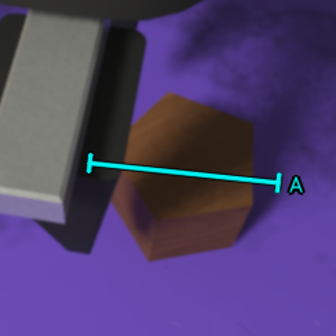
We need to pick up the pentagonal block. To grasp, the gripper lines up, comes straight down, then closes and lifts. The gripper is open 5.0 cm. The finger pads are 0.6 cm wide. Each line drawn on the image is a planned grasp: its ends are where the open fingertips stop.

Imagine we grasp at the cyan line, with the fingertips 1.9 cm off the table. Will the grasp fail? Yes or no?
No
